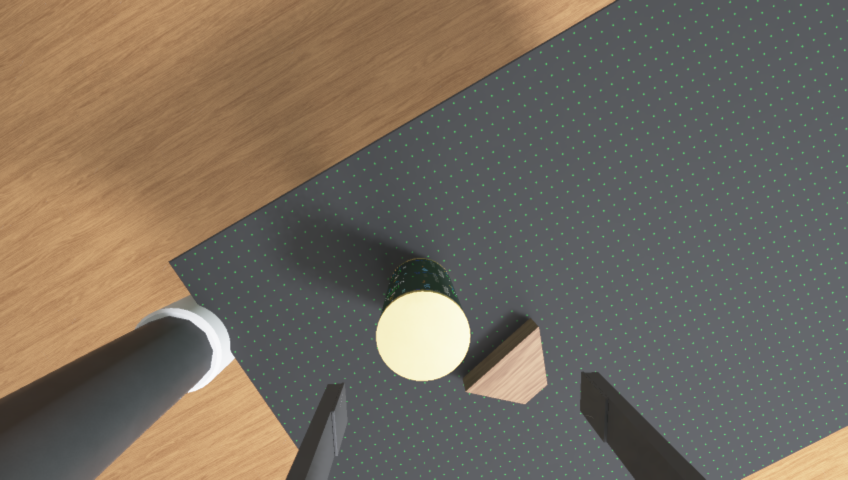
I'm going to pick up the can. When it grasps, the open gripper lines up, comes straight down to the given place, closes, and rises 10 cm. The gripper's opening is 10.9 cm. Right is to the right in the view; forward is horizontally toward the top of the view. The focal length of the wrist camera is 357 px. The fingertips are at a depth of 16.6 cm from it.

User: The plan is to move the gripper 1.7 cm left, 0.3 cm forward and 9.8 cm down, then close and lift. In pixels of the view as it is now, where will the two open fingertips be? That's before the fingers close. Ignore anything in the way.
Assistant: [347, 318] and [496, 312]

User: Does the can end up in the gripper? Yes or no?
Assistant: Yes

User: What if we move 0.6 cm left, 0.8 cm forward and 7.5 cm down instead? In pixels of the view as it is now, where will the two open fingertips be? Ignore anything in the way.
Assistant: [359, 324] and [521, 318]

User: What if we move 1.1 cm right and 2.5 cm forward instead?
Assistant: [368, 349] and [606, 339]

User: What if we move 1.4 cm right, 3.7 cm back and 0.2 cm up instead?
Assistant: [377, 476] and [604, 464]
